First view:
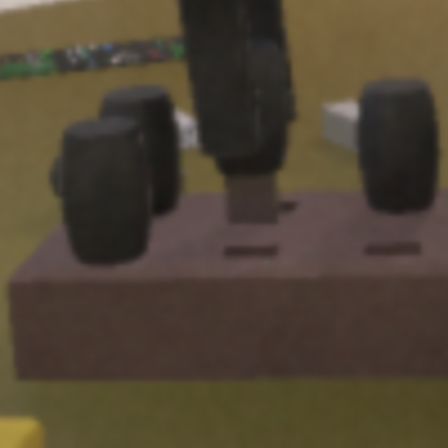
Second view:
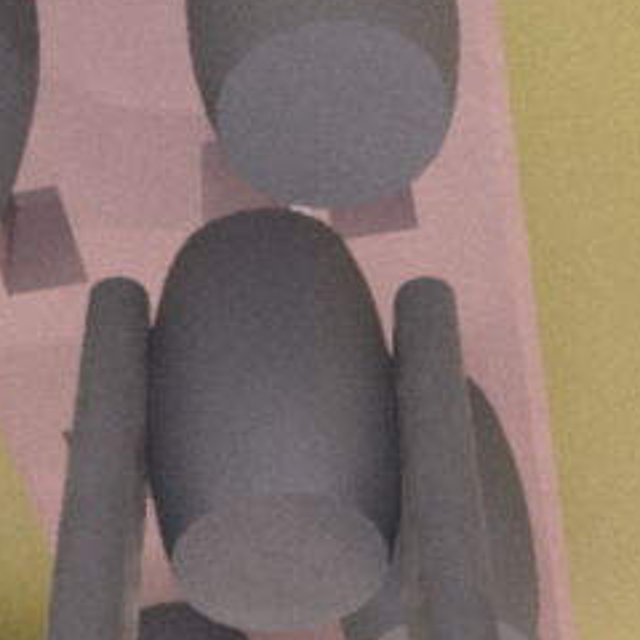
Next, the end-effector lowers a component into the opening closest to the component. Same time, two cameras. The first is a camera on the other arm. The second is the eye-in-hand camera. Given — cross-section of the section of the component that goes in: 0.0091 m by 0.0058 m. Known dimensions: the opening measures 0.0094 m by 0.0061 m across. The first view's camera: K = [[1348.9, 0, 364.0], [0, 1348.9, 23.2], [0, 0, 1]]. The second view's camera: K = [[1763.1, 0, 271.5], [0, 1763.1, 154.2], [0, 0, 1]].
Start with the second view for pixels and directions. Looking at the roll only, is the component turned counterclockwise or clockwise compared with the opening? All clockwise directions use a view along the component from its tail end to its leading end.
Counterclockwise
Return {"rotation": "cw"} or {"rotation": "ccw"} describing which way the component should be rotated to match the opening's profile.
{"rotation": "cw"}
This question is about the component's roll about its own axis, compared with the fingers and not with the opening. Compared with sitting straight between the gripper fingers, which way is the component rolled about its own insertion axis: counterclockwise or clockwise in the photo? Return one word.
counterclockwise
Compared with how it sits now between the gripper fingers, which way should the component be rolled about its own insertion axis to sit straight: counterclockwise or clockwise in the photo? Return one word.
clockwise
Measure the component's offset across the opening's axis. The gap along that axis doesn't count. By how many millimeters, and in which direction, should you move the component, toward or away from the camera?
1.5 mm away from the camera
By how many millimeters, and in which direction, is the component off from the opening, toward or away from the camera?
1.5 mm toward the camera
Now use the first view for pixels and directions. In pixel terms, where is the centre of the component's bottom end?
(254, 218)
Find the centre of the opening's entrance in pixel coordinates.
(272, 206)
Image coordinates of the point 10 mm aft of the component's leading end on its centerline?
(250, 166)
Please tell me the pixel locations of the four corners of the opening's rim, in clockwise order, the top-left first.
(250, 202), (299, 201), (294, 211), (244, 212)
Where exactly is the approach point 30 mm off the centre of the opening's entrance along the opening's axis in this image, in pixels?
(262, 51)
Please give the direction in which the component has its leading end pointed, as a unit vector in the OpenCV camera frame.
[0.05, 0.98, 0.18]
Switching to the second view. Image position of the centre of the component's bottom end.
(258, 180)
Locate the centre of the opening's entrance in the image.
(366, 185)
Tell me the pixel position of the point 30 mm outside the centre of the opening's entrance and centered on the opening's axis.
(411, 530)
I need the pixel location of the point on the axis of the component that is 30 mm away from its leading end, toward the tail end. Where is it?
(278, 527)
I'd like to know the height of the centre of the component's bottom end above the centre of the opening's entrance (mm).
0.1 mm
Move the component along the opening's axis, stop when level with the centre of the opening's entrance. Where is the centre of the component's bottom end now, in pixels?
(258, 179)
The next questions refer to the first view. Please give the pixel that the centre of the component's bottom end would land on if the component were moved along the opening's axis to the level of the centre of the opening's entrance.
(254, 219)
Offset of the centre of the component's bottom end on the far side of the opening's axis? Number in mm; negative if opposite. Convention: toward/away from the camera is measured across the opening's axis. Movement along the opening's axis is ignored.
-6.7
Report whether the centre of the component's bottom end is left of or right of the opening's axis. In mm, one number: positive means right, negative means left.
-3.4
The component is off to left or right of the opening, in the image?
Left
